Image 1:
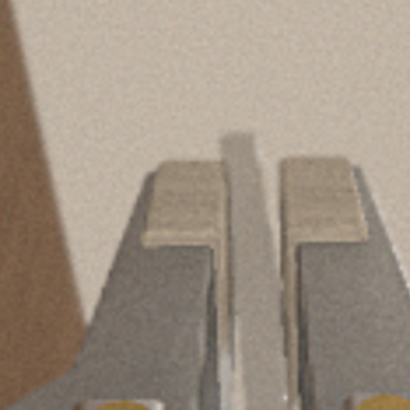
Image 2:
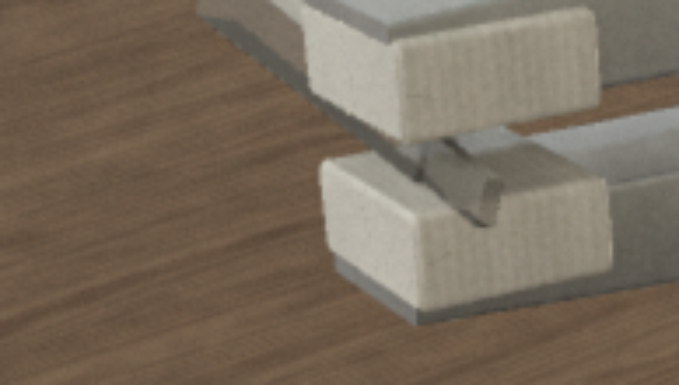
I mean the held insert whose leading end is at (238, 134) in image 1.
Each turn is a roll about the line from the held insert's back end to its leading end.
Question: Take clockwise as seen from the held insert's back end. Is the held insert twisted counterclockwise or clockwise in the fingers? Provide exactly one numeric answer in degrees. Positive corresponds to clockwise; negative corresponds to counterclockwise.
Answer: -17
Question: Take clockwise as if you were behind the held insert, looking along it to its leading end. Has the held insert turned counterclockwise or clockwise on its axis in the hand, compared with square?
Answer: Counterclockwise
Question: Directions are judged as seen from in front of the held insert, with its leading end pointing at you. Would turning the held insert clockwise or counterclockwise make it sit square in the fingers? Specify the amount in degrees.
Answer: Counterclockwise, 17°
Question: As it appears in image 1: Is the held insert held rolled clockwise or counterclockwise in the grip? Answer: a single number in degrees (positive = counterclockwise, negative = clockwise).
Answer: -17
